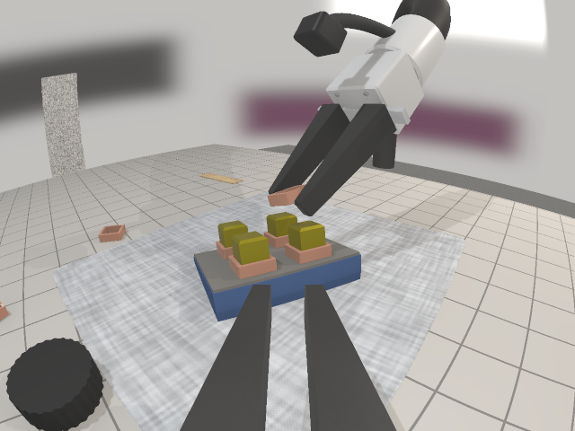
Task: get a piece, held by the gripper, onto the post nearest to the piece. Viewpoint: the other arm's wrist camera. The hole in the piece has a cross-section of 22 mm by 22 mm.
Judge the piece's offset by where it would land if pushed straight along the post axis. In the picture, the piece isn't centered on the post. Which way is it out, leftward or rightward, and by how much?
Leftward, 7.8 mm
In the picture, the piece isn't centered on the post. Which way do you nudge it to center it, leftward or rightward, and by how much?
Rightward, 7.8 mm
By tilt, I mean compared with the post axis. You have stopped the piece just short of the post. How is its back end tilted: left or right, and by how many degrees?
Left, 11.2°
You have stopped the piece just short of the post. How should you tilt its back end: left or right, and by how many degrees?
Right, 11.2°
